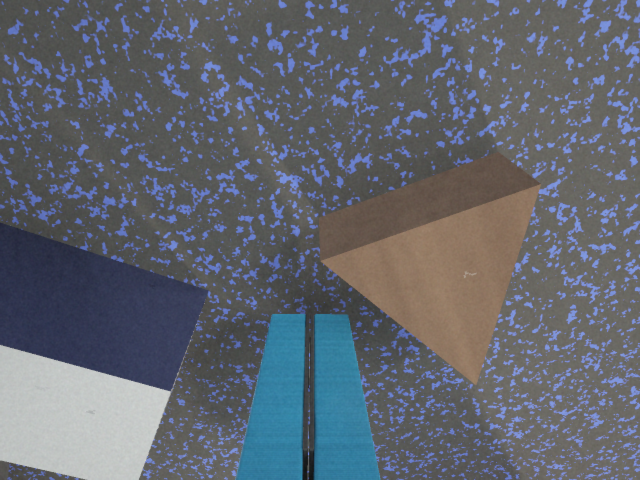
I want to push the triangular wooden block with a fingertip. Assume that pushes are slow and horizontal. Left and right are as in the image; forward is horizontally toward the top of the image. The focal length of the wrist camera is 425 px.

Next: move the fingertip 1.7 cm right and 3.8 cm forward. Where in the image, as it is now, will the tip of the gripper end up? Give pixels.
(404, 188)

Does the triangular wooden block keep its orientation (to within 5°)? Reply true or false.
false

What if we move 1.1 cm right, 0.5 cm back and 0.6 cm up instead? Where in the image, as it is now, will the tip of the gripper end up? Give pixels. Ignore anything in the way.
(360, 385)

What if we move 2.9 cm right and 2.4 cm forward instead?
(459, 255)

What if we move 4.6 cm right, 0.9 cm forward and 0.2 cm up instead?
(532, 320)

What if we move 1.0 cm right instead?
(355, 349)

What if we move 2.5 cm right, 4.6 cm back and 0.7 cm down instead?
(397, 453)
